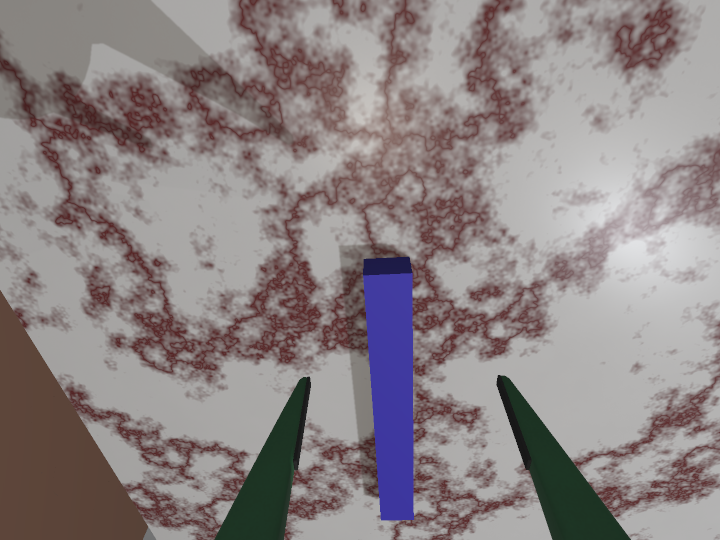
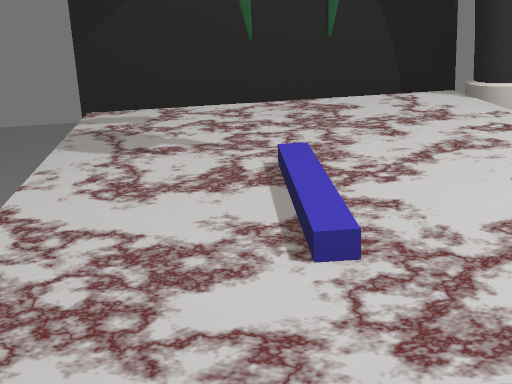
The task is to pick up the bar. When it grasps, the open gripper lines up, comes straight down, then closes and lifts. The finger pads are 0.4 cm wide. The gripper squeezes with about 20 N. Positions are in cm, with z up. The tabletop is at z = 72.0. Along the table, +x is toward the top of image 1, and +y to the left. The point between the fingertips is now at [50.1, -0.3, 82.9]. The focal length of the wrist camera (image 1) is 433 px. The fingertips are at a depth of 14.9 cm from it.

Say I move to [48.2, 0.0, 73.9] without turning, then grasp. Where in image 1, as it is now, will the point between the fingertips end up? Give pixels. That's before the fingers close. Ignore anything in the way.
[385, 286]

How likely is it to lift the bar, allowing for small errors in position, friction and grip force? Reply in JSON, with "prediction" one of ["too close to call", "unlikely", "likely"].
{"prediction": "too close to call"}
